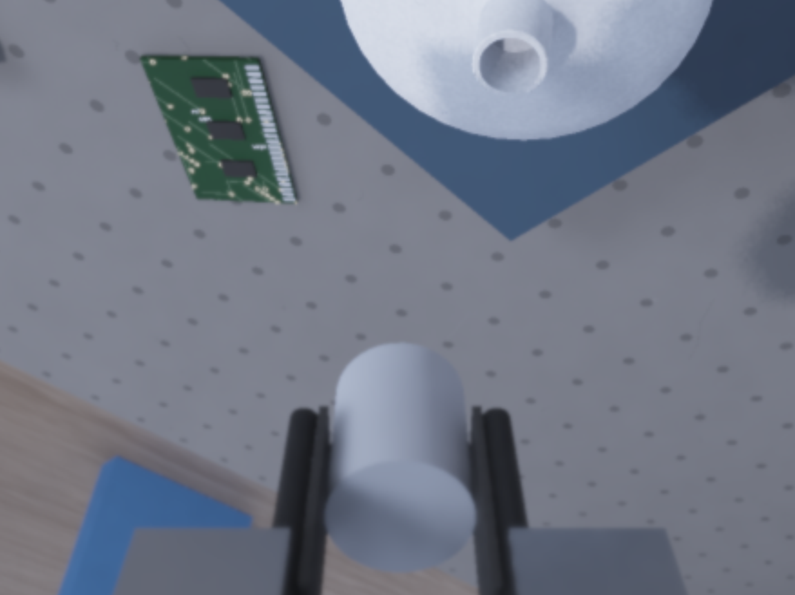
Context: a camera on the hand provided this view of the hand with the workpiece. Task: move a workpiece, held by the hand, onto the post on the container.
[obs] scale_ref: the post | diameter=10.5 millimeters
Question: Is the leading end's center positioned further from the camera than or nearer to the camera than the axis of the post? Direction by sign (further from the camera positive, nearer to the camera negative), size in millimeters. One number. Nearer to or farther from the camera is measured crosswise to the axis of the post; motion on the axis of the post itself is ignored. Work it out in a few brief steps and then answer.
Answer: Leading end at (400, 396), post at (509, 65)
Gap along the axis ≈ 54.0 mm
Pushed straight on, it lands at (458, 77)
Its miss has a component of 19.2 px further from the camera
Scale that way ≈ 6.22 px/mm
Offset = 19.2 / 6.22 = 3.1 mm
=> 3.1

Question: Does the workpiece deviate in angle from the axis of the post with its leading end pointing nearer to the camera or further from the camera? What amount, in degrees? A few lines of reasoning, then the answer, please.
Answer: If it were straight, the workpiece would be seen about 58° from end-on
It's seen about 34° from end-on
Its rear end leans 58 - 34 = 24° nearer to the camera, so its leading end points further from the camera
=> 24° further

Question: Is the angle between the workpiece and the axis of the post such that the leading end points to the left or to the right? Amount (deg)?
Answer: 7° left

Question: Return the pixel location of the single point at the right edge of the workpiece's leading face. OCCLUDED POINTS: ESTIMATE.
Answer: (462, 402)

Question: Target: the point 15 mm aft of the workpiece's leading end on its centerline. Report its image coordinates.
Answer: (400, 479)

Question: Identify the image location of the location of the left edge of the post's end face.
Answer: (472, 60)

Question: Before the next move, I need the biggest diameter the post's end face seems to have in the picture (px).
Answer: 76

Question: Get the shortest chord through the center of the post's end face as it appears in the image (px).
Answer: 66

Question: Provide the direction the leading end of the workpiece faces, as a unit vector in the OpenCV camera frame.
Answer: [0.00, -0.65, 0.76]

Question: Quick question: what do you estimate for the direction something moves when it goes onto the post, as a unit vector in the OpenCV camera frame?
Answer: [0.15, -0.89, 0.43]

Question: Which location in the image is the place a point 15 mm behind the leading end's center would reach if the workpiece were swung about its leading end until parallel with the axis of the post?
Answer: (379, 513)
